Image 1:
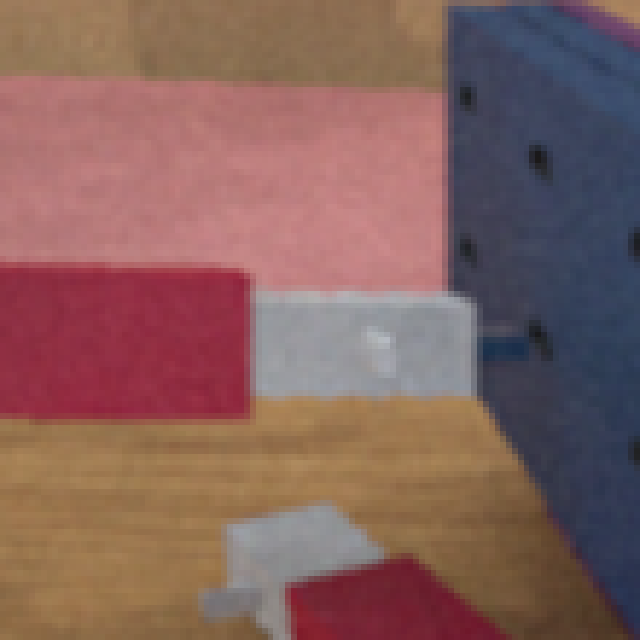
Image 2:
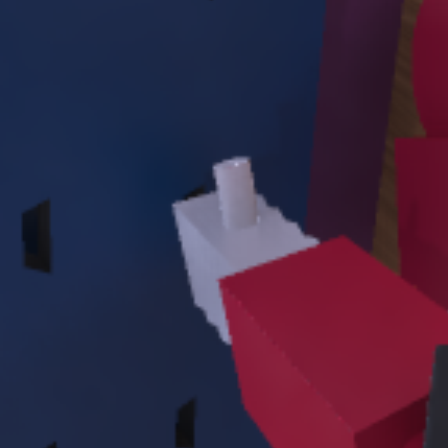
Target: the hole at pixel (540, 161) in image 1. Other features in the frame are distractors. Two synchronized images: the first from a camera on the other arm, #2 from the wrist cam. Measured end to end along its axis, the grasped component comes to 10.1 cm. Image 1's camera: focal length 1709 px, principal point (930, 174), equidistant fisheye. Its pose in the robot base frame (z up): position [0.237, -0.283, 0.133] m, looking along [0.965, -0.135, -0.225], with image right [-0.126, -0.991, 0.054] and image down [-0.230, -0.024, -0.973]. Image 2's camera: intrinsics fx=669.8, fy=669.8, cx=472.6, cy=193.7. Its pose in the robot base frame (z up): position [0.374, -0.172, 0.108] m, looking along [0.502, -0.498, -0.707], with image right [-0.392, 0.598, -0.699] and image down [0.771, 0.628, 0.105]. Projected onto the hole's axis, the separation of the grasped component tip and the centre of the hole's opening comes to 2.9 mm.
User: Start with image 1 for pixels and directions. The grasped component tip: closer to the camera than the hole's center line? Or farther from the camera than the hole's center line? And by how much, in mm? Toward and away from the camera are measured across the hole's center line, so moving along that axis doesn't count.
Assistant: Farther, 7.8 mm
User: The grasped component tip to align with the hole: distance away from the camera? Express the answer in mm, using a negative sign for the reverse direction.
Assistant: -7.8
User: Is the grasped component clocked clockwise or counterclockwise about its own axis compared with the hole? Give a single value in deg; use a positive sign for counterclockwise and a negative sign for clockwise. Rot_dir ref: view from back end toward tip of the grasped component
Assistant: 12
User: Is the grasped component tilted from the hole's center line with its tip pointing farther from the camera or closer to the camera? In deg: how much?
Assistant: Farther, 3 deg
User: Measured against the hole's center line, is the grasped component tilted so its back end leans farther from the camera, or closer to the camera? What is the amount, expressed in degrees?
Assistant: Closer, 3 deg
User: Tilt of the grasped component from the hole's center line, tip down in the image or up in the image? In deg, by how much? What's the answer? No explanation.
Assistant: Down, 5 deg
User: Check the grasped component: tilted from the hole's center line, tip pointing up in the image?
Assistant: No
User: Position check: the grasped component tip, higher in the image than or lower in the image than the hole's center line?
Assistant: Lower
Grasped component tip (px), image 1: (519, 342)
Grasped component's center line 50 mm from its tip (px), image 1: (154, 339)
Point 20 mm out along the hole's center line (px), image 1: (393, 169)
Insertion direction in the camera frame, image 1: [0.89, -0.06, 0.46]
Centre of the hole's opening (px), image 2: (36, 238)
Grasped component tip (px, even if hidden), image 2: (203, 226)
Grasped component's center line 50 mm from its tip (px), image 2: (334, 362)
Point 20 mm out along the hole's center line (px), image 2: (77, 291)
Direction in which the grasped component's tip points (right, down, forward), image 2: [-0.63, -0.31, 0.71]
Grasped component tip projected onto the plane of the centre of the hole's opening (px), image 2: (196, 221)
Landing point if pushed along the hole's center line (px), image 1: (539, 341)
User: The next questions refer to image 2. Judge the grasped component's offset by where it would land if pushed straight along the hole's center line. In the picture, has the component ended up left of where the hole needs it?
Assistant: No
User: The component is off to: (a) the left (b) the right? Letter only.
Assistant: b
